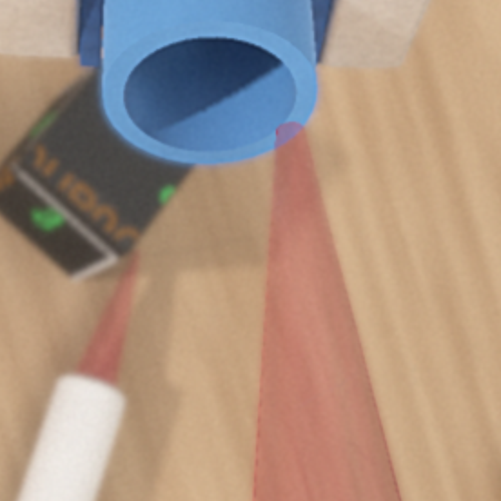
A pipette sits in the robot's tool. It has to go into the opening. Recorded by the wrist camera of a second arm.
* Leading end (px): (290, 131)
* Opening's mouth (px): (209, 96)
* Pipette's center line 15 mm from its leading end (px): (311, 350)
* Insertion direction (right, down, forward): [0.02, -0.77, 0.64]
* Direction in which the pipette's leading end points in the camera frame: [-0.01, -0.79, 0.62]
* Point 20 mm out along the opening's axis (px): (218, 384)
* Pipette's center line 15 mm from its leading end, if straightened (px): (305, 346)
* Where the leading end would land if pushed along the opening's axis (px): (288, 99)
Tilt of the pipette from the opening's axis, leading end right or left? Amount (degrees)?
1° left
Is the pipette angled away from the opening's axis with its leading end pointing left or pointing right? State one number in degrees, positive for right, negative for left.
-1
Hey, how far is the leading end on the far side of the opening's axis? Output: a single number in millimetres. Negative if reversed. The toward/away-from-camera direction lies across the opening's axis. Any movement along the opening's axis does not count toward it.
0.6
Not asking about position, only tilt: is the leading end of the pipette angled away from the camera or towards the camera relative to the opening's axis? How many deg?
2° towards
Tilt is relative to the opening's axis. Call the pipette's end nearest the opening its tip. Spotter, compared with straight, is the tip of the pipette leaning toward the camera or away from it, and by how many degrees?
Toward the camera, 2°
